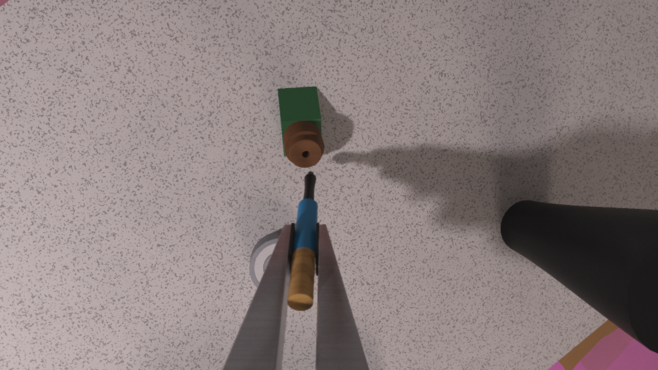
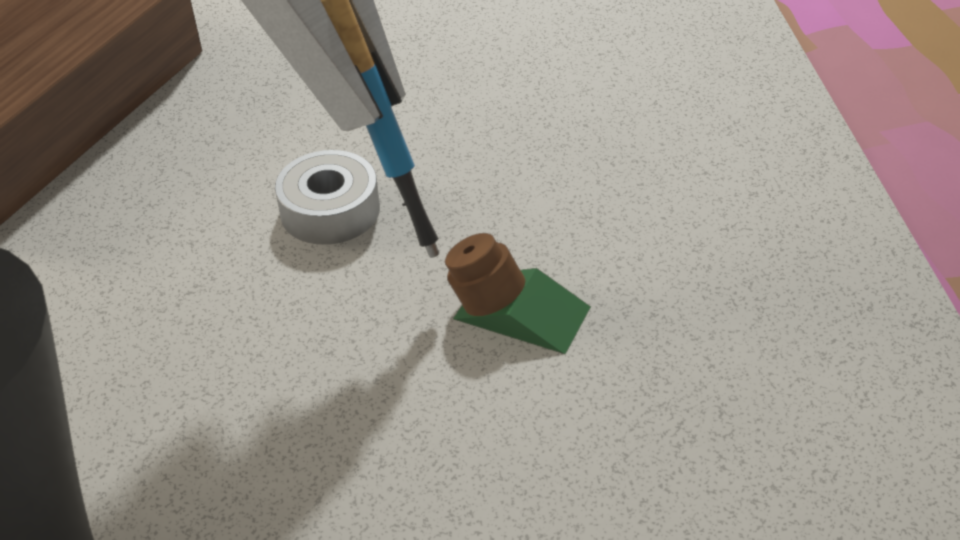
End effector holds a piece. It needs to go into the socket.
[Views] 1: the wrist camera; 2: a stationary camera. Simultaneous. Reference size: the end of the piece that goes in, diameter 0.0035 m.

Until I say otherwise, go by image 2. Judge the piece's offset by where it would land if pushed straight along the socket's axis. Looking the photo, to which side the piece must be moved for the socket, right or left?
Right
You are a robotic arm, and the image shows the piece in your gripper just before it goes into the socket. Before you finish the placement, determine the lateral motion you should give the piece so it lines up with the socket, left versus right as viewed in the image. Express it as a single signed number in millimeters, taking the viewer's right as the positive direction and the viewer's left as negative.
+9.7 mm
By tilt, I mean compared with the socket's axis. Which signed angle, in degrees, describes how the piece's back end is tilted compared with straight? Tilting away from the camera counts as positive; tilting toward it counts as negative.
+5°
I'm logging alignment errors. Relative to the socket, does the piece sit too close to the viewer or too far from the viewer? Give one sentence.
It sits too far from the viewer.
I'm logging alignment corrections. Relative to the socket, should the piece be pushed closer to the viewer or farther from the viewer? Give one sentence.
It should be pushed closer to the viewer.
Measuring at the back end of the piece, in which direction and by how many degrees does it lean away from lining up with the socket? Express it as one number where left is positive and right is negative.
-9°
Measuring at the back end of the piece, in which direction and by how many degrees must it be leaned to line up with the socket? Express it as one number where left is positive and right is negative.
+9°
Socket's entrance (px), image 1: (305, 154)
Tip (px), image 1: (310, 174)
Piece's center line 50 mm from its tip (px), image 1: (305, 237)
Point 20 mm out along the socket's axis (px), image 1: (311, 176)
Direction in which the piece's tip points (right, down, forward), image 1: [0.00, -0.54, 0.84]
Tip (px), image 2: (434, 255)
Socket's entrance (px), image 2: (468, 249)
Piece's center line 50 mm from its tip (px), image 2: (373, 104)
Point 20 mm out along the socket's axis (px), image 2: (437, 197)
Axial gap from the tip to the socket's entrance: 1.0 mm
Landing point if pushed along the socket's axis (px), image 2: (436, 257)
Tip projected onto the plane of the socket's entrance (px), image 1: (310, 173)
